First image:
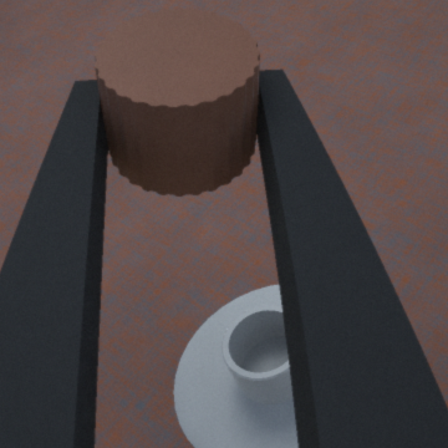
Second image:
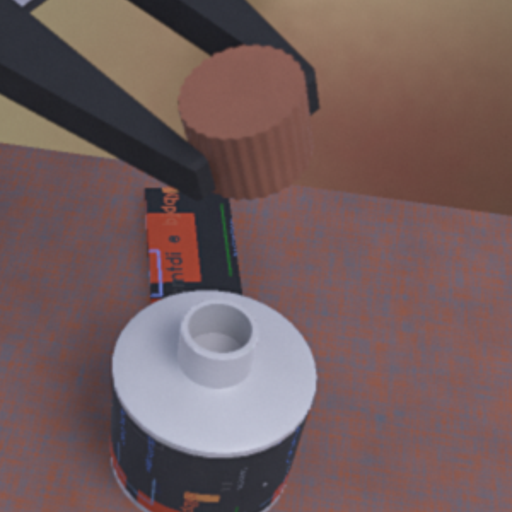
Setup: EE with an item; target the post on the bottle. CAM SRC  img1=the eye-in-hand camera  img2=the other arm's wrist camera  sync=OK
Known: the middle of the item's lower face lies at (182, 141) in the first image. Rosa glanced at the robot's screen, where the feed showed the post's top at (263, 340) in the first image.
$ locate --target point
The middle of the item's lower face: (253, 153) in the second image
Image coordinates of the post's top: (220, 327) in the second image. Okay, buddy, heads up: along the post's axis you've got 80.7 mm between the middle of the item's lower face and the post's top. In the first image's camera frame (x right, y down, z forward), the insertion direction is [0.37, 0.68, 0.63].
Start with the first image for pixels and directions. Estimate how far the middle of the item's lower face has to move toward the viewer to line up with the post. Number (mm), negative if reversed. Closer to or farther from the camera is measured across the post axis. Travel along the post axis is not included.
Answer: 2.6

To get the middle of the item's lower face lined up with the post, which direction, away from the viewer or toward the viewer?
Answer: Toward

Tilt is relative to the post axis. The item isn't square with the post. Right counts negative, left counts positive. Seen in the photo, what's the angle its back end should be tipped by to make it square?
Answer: 15°

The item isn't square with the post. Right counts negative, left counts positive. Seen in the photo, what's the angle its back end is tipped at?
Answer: -15°

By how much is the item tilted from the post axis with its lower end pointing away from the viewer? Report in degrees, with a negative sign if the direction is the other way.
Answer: 8

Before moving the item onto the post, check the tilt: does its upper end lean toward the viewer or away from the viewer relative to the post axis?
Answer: Toward

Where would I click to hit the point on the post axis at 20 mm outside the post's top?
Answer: (246, 305)

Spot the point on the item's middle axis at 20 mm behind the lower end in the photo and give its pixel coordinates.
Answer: (177, 69)

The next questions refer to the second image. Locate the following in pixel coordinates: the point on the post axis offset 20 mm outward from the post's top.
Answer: (226, 289)

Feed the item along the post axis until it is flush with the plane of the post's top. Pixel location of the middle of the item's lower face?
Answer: (222, 336)

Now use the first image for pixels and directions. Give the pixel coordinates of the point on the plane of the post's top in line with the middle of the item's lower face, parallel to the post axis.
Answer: (267, 330)
